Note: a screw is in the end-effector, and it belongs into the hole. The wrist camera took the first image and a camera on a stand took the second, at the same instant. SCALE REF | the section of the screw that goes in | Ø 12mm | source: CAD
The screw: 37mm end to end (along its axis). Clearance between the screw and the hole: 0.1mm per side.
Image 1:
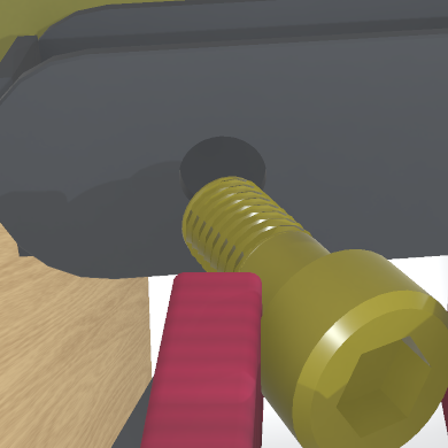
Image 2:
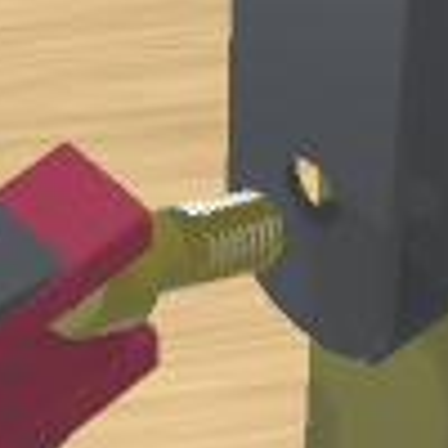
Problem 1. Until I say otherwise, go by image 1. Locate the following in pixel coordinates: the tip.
[222, 217]
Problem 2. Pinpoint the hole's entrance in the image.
[222, 175]
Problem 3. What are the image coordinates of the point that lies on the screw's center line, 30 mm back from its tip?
[344, 344]
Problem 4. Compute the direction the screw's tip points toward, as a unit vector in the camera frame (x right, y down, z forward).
[-0.48, -0.26, 0.84]
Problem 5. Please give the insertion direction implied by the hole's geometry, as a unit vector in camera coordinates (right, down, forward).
[-0.07, -0.34, 0.94]
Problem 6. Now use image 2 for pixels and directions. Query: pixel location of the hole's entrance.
[312, 194]
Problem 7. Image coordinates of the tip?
[255, 230]
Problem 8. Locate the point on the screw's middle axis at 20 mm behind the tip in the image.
[155, 252]
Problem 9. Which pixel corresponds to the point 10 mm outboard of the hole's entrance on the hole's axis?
[260, 227]
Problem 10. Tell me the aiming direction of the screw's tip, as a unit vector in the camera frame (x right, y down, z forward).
[0.62, -0.10, 0.78]
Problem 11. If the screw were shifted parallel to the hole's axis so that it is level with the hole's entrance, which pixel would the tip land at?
[312, 194]
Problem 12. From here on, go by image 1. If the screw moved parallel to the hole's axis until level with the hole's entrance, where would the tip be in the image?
[223, 175]
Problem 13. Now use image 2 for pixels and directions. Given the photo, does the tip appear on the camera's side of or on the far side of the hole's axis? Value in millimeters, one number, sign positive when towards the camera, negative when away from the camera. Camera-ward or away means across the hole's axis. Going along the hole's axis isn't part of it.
0.0
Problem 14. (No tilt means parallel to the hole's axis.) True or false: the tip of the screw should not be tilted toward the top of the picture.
False
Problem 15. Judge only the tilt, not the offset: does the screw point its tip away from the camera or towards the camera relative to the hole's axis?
away
